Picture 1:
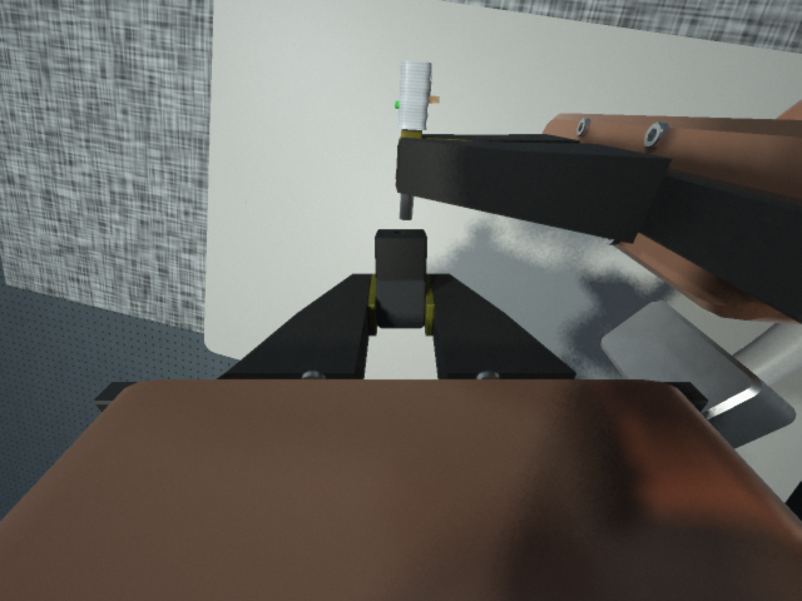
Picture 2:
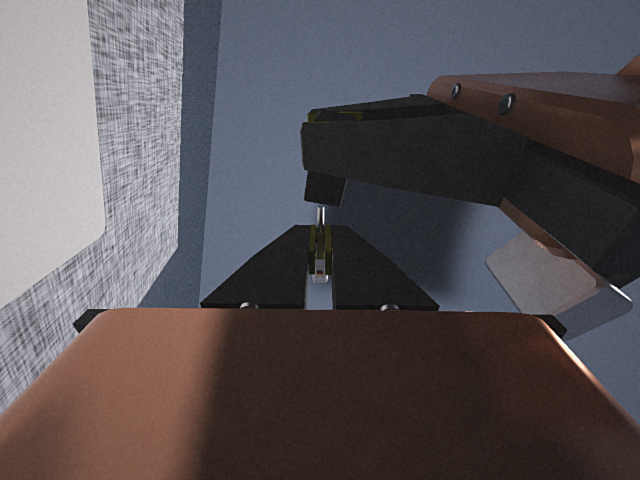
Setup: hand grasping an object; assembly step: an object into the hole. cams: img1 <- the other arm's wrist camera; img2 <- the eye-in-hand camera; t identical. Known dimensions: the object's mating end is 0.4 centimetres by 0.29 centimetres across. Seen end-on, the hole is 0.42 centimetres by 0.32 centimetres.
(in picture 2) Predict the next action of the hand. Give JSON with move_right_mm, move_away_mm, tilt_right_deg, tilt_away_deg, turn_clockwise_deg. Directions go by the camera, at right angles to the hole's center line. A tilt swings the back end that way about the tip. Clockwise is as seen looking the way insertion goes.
{"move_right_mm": 0.0, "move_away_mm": 1.4, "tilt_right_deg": -9, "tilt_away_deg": 3, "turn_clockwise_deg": -2}
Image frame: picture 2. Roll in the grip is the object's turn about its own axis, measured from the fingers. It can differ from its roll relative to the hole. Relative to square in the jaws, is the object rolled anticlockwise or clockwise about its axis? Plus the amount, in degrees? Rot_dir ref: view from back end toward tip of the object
0.0 degrees
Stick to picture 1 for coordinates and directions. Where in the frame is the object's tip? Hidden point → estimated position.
[405, 219]
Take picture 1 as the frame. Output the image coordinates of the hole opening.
[400, 232]
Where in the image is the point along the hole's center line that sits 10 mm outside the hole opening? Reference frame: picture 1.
[400, 197]
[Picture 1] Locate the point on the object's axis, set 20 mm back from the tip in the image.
[410, 144]
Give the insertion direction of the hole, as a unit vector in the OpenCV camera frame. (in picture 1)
[0.00, 0.93, 0.38]
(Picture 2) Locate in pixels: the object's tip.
[320, 206]
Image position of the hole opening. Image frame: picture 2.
[322, 195]
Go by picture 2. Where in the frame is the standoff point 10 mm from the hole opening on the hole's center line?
[318, 217]
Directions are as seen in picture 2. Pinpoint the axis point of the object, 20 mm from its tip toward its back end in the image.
[320, 247]
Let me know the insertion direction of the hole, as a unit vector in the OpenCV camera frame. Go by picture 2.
[0.16, -0.80, -0.58]
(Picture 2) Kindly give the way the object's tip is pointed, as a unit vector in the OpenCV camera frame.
[0.01, -0.85, -0.53]
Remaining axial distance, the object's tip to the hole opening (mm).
4.0 mm
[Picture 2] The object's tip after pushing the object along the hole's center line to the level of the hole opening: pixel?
[322, 197]
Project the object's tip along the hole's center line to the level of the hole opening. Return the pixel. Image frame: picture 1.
[405, 232]
